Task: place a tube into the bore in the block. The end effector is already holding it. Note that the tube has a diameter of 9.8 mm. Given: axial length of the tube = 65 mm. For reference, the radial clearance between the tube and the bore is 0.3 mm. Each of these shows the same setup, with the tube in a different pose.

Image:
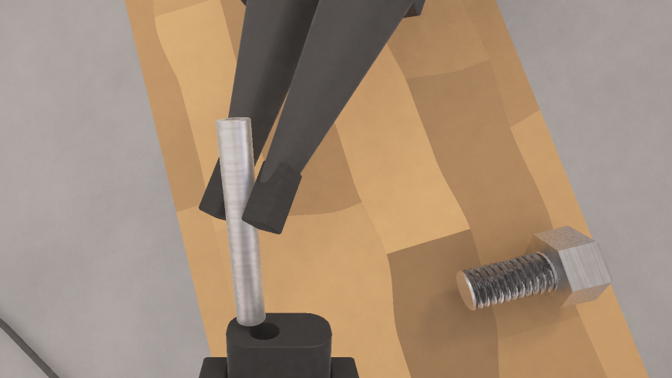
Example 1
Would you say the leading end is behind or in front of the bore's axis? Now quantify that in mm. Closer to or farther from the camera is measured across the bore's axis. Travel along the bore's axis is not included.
Behind, 4.0 mm
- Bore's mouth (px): [264, 330]

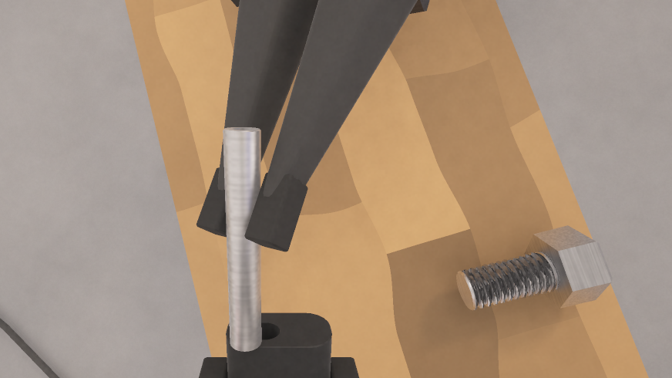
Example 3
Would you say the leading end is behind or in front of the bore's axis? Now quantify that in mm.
In front, 6.3 mm
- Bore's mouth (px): [264, 330]

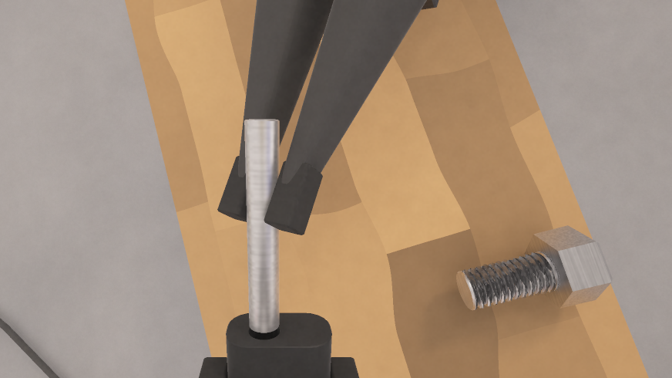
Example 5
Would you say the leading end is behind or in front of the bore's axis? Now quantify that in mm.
0.0 mm
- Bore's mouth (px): [264, 330]

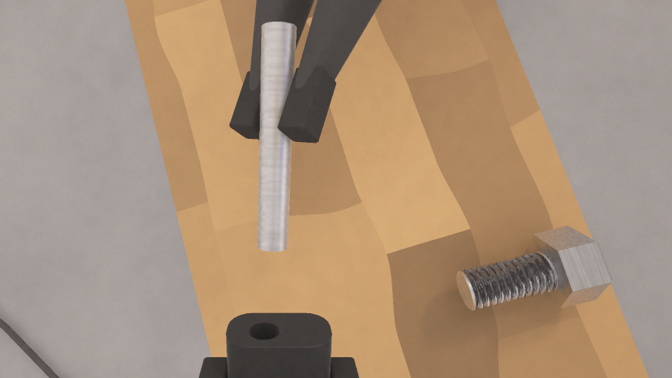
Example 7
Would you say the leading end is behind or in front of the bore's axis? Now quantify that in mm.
Behind, 4.6 mm
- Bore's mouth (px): [264, 330]

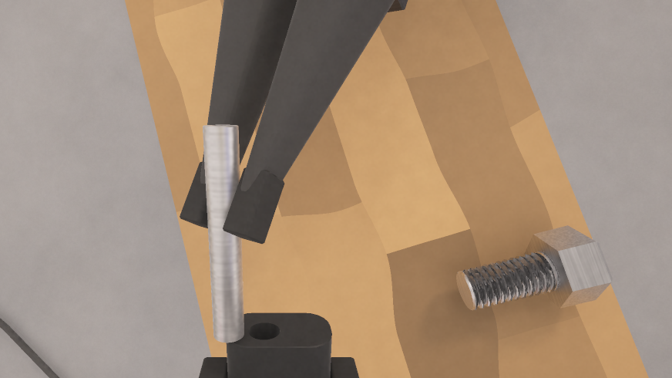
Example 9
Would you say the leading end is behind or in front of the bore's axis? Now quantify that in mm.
In front, 2.2 mm
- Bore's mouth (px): [264, 330]
